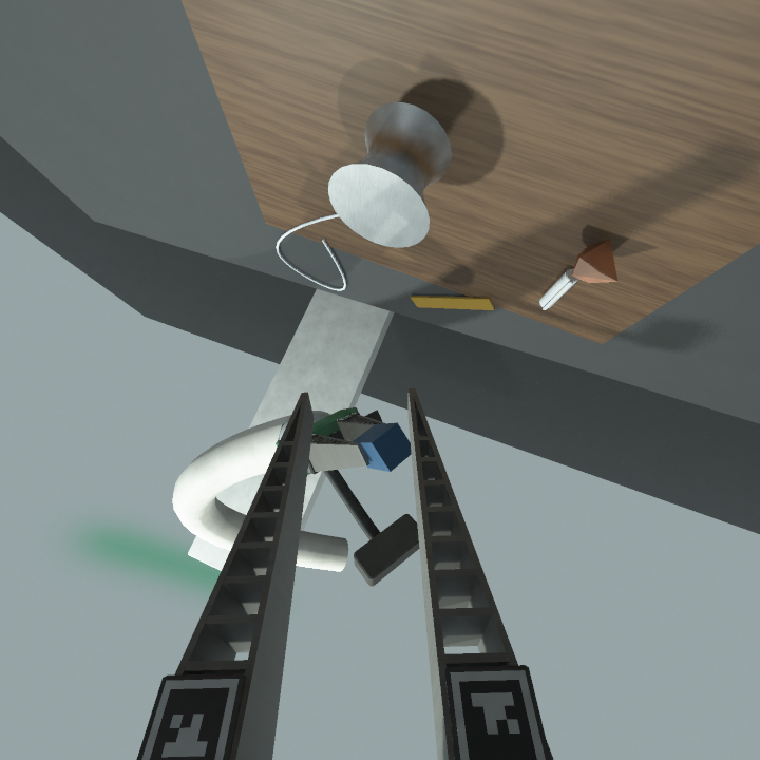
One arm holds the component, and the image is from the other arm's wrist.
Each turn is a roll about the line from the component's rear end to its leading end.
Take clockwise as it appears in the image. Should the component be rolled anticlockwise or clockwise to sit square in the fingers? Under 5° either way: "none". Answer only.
clockwise
